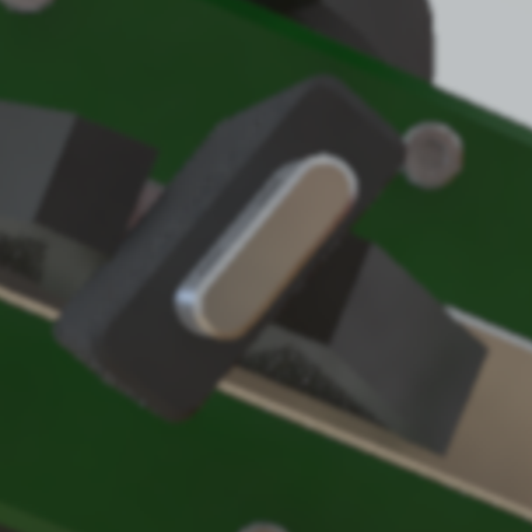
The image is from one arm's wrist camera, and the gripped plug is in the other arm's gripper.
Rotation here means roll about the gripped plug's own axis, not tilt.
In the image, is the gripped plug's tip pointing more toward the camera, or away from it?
Toward
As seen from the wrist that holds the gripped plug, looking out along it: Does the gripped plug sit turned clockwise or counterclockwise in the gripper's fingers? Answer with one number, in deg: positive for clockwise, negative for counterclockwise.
-18
